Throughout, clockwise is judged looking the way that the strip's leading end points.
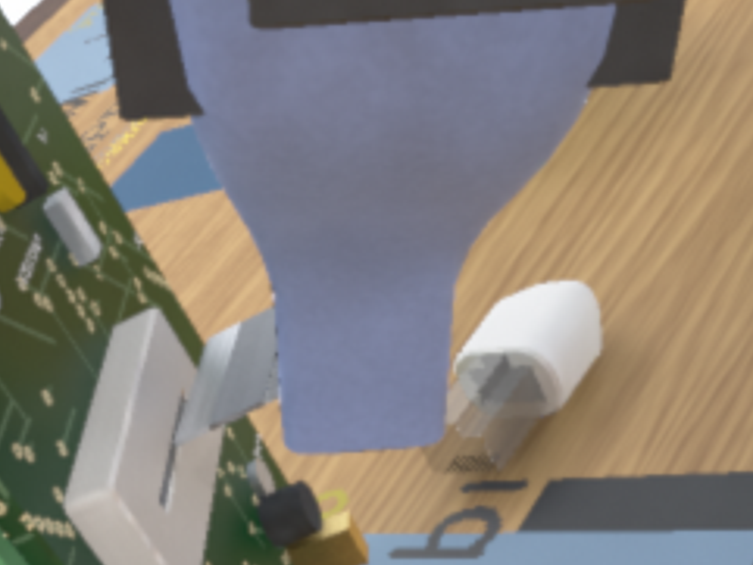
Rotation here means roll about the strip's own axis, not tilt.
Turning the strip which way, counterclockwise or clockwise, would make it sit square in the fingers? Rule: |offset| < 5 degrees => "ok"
counterclockwise
